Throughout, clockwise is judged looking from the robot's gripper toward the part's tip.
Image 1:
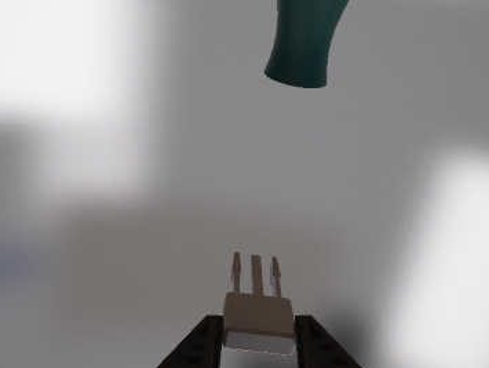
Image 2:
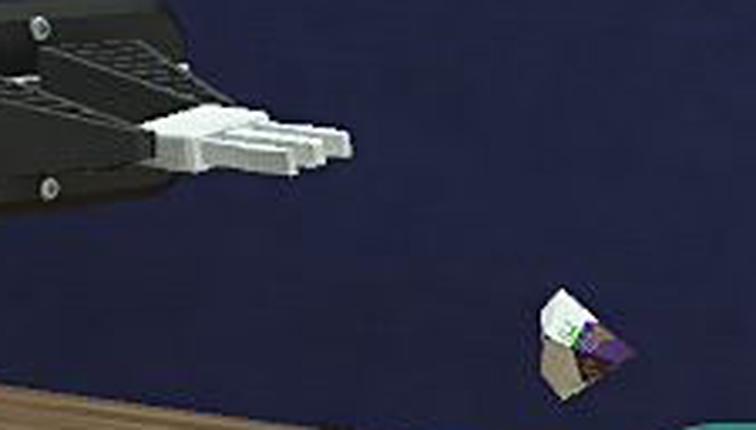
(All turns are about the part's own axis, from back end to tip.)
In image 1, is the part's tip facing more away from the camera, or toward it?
Away
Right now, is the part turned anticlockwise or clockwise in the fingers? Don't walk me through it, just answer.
Clockwise
